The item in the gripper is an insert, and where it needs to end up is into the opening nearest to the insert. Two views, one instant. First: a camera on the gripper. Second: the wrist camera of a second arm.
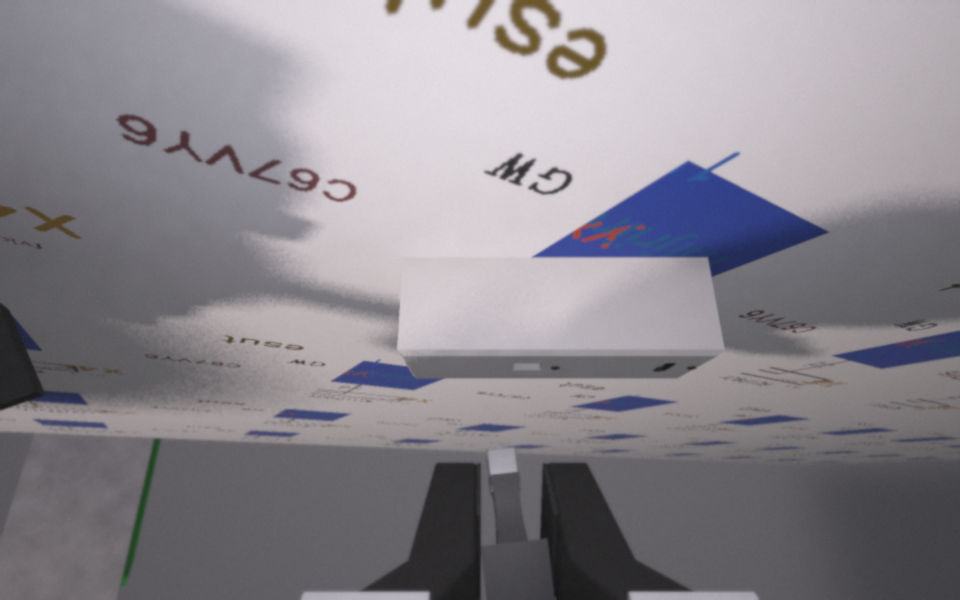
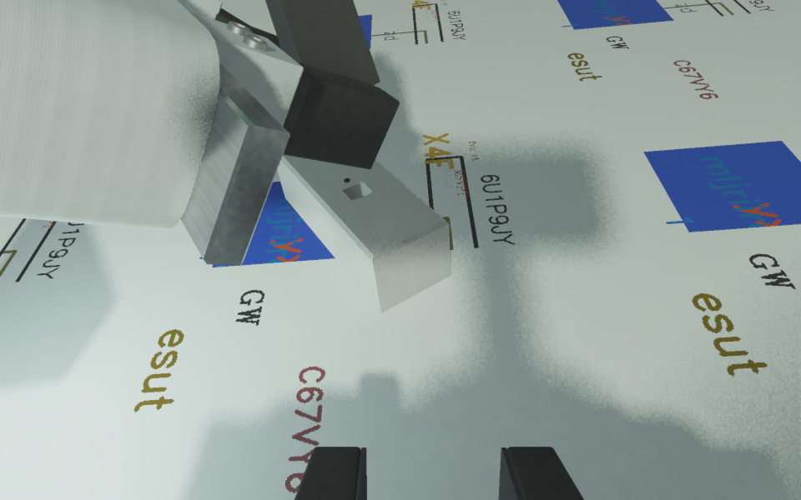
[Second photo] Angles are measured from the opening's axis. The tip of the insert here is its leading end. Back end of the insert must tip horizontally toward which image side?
Right
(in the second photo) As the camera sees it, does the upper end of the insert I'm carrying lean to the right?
No
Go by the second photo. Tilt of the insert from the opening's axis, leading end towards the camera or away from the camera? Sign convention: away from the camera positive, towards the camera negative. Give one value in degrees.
-3
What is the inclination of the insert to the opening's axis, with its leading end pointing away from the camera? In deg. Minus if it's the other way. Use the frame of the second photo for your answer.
-3
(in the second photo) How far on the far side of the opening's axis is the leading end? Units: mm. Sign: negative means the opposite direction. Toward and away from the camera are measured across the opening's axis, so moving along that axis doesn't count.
-6
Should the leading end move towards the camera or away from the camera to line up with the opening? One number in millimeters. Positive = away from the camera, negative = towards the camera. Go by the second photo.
6
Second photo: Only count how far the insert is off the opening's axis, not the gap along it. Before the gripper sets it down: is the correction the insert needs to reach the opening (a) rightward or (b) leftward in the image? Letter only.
b
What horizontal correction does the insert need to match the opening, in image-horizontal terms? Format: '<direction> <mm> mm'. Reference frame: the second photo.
left 2 mm
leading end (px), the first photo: x=500, y=450
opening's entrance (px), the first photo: x=527, y=367
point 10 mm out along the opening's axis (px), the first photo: x=529, y=410
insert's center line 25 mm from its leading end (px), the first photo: x=515, y=581
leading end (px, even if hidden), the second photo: x=358, y=149
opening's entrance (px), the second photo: x=357, y=190
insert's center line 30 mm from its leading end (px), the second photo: x=323, y=46
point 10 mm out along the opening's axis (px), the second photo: x=352, y=164
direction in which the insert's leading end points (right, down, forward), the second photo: [0.23, 0.71, 0.66]
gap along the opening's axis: 19 mm
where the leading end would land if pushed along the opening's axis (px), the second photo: x=366, y=202
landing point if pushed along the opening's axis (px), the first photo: x=499, y=366
